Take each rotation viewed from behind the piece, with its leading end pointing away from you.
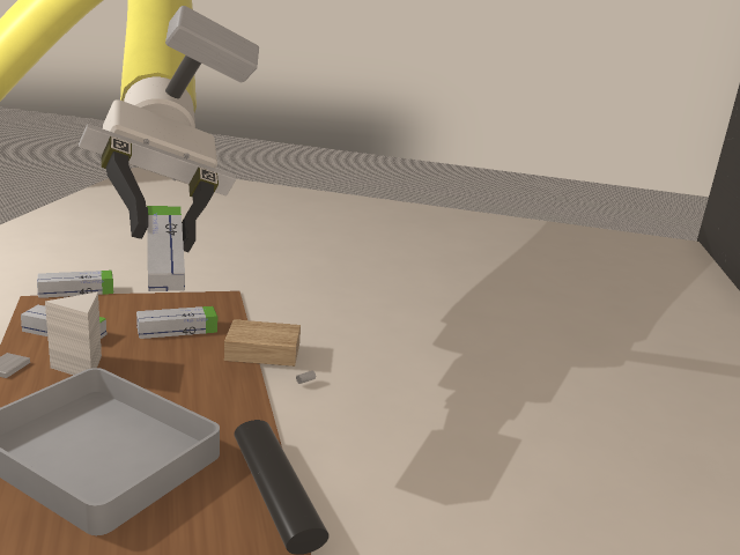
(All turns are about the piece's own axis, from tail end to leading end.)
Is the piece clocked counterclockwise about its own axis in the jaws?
no
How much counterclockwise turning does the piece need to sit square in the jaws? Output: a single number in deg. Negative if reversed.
+22
